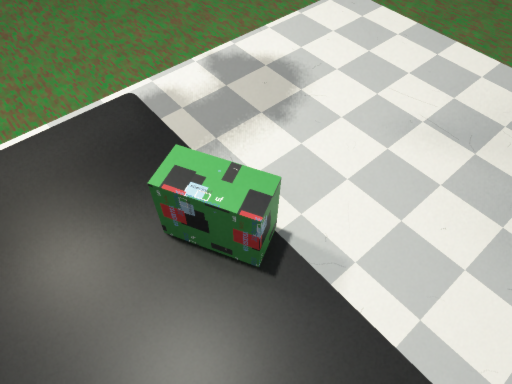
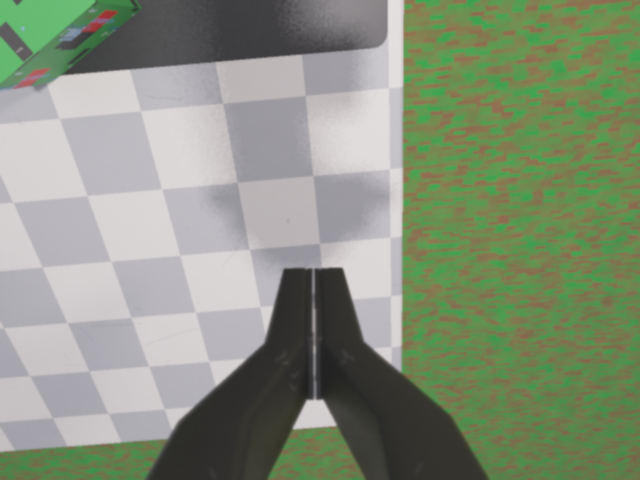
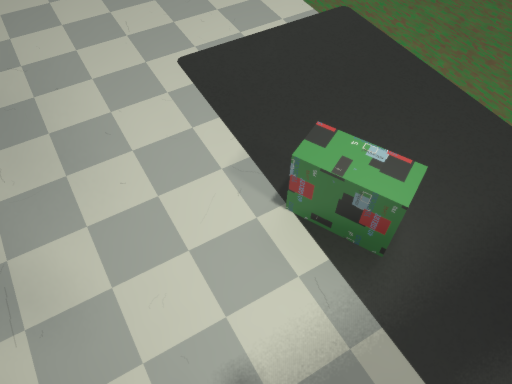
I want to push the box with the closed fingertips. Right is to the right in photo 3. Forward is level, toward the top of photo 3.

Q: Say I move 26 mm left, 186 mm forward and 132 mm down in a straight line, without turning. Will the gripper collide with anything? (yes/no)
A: no
